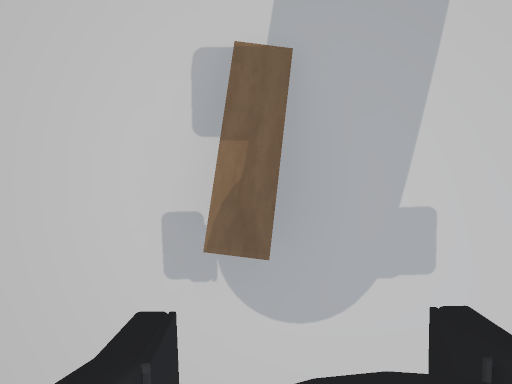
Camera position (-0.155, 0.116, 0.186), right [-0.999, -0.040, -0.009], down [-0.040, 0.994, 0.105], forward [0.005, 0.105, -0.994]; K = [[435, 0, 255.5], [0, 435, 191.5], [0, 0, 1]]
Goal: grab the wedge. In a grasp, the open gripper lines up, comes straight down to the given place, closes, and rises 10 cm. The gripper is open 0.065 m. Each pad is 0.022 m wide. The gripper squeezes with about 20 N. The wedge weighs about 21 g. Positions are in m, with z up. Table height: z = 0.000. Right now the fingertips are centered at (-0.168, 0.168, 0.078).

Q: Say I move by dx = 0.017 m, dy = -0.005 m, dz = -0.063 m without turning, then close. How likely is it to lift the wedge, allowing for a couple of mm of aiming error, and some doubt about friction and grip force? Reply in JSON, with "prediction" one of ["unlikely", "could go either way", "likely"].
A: {"prediction": "could go either way"}
